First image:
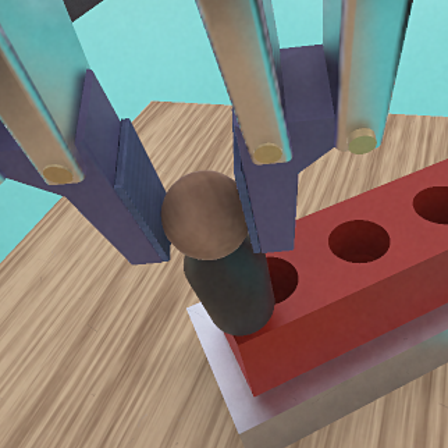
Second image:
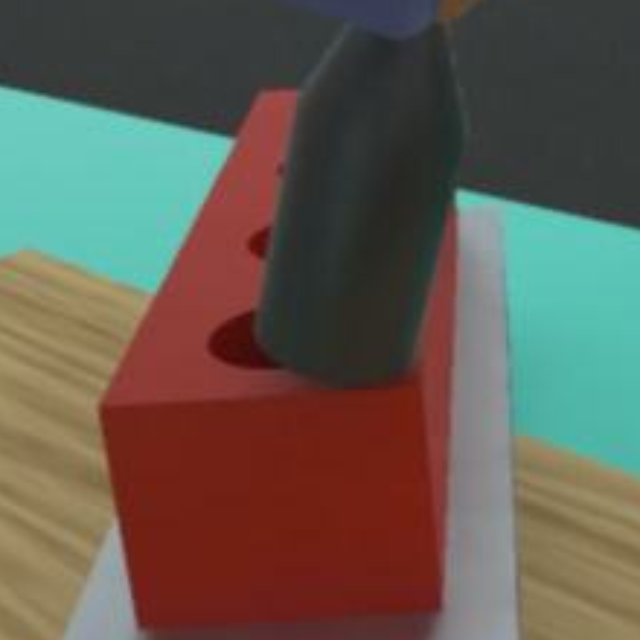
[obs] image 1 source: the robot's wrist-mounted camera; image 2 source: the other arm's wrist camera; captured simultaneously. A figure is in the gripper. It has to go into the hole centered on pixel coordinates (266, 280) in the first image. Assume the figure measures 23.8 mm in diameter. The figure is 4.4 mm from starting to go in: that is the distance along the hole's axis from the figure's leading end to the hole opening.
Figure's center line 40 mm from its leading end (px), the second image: (388, 90)
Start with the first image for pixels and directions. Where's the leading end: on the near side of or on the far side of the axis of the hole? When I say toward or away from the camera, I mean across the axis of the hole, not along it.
Near side
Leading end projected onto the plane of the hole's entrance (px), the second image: (338, 368)
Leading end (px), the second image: (335, 341)
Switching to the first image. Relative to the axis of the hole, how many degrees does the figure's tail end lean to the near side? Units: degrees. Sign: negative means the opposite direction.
18
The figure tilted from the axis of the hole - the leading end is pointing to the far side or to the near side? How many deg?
Far side, 18°
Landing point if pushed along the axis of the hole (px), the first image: (243, 311)
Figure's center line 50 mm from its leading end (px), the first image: (215, 237)
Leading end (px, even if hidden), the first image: (241, 303)
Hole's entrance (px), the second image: (287, 333)
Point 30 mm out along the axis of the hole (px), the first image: (255, 222)
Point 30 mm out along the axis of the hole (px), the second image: (264, 150)
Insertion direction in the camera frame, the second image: [0.07, 0.94, 0.34]
